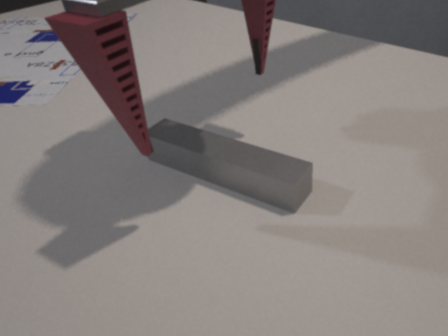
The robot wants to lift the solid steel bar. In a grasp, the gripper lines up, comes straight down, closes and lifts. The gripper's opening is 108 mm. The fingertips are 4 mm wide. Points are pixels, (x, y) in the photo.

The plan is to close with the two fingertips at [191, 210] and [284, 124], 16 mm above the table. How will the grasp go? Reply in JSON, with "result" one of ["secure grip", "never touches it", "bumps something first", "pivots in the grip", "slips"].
{"result": "secure grip"}
